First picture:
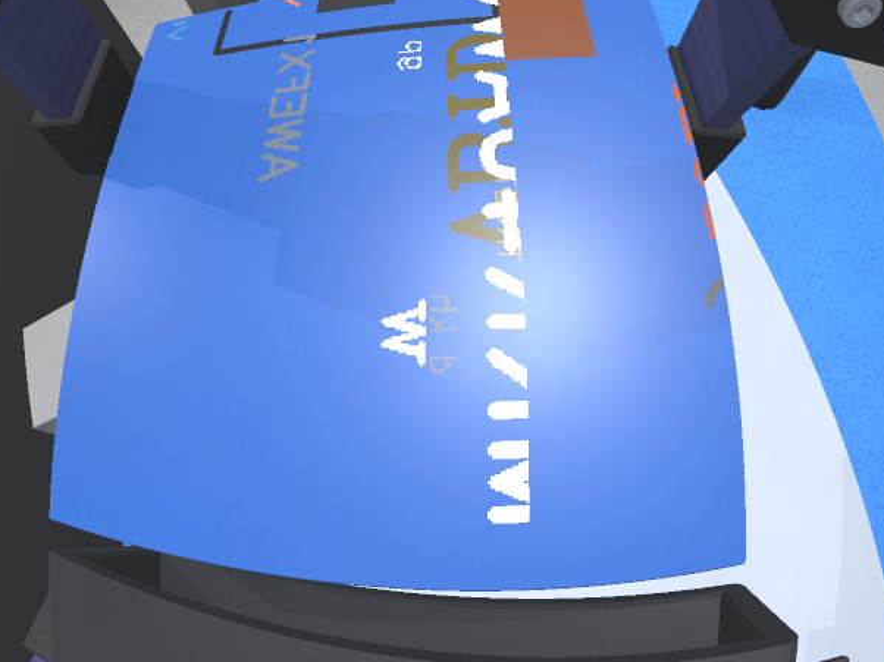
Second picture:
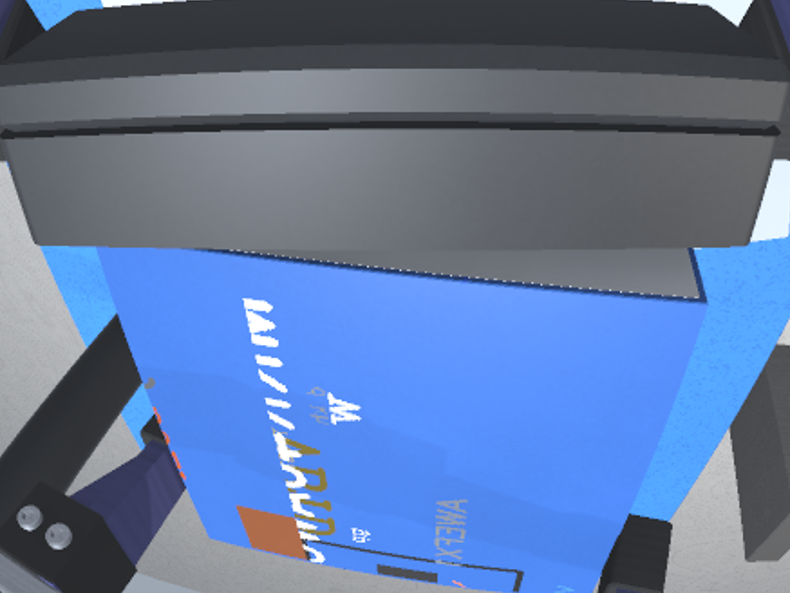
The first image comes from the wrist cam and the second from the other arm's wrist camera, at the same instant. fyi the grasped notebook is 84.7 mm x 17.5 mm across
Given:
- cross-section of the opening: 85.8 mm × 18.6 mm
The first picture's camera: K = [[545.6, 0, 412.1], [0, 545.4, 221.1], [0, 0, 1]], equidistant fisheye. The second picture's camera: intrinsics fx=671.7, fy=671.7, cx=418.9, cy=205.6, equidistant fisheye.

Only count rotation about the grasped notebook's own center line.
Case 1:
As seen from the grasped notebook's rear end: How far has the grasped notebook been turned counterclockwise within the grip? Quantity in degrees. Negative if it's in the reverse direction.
-9.8
